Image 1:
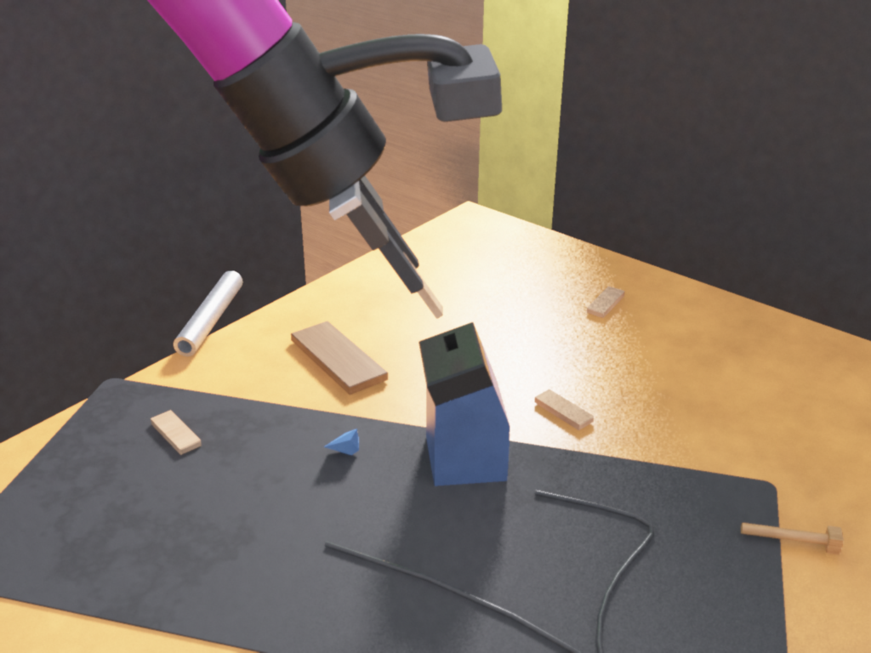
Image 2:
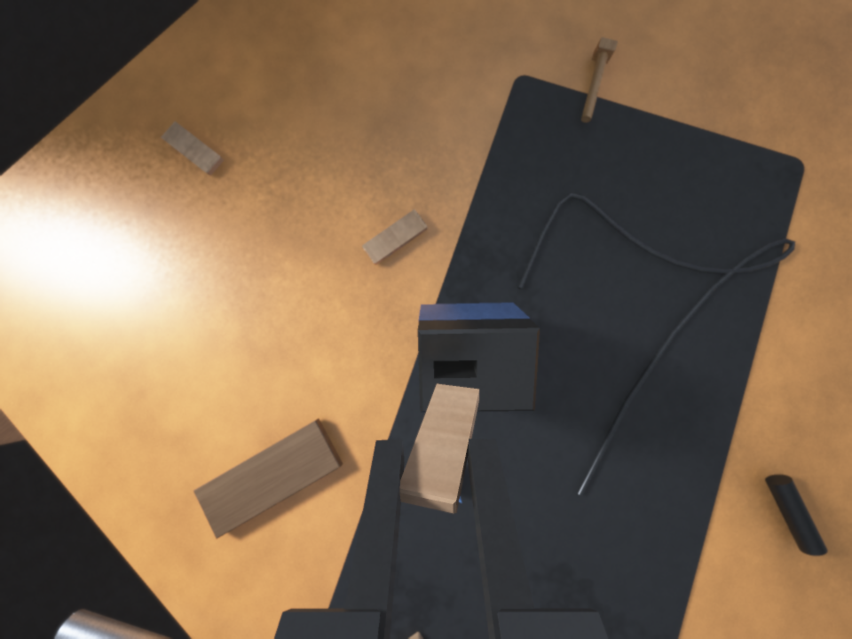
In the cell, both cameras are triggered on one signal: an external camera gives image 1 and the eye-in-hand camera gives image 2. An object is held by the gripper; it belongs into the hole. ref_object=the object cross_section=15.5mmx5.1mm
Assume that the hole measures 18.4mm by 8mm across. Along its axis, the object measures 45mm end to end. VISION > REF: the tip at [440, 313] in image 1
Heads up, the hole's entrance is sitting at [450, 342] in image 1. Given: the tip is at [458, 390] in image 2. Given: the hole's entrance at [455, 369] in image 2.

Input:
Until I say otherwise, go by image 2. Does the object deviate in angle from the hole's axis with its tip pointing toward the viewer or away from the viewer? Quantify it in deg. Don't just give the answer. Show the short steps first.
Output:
Tip at [458, 390]
30 mm back along its center line: [439, 456]
If it were straight, that would be at [465, 438]
The difference has a component of 18.2 px away from the viewer
At about 3.06 px/mm, that's 18.2 / 3.06 = 5.9 mm
Its tail end leans asin(5.9 / 30) = 11° that way, so its tip points toward the viewer
So: 11° toward
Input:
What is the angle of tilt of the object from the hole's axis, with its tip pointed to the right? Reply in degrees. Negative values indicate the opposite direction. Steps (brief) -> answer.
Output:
Tip at [458, 390]
30 mm back along its center line: [439, 456]
If it were straight, that would be at [465, 438]
The difference has a component of 29.7 px to the left
At about 3.49 px/mm, that's 29.7 / 3.49 = 8.5 mm
Its tail end leans asin(8.5 / 30) = 16° that way, so its tip points to the right
So: +16
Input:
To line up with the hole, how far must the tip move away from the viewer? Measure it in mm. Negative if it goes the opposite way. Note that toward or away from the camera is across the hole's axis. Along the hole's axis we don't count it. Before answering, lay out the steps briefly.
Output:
Image 2: tip at [458, 390], hole at [455, 369]
Image 1: tip at [440, 313], hole at [450, 342]
Let g be the gap along the axis, d the offset away from image 2's camera, and s the offset to the right in image 2
s ≈ -0.3 mm
In image 2 it looks 7.8 mm out along the axis: 0.39 g + 0.92 d = 7.8
In image 1 it looks 18.9 mm out along the axis: 0.84 g - 0.03 d - 0.55 s = 18.9
Solving: g = 22.3 mm, d = -1.0 mm
So: +1.0
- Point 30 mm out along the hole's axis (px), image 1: [434, 304]
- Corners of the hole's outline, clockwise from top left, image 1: [443, 336], [454, 332], [458, 348], [446, 352]
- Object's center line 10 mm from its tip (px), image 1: [431, 301]
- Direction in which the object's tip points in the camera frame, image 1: [0.56, 0.78, 0.26]
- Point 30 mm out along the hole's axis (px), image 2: [461, 403]
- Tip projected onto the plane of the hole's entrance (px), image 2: [454, 367]
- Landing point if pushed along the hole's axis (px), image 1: [452, 341]
